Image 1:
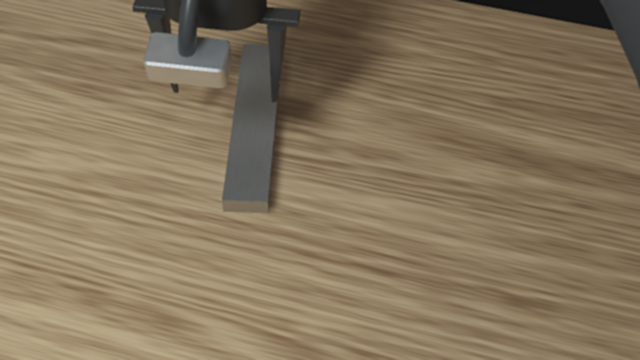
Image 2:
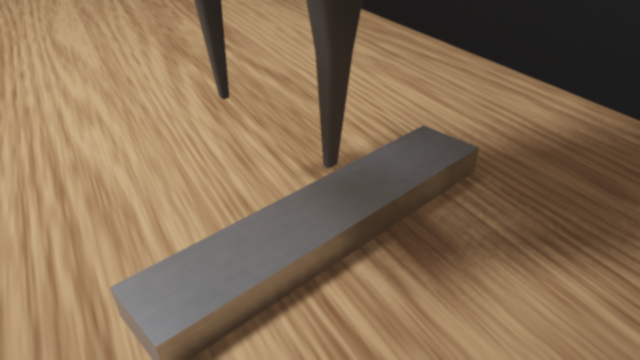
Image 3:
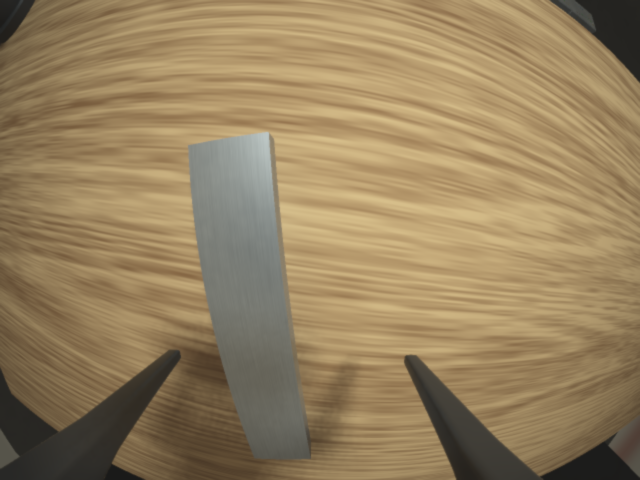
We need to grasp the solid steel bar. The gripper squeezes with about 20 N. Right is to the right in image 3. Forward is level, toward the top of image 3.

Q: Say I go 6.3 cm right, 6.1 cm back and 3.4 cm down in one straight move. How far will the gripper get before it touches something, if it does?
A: All the way
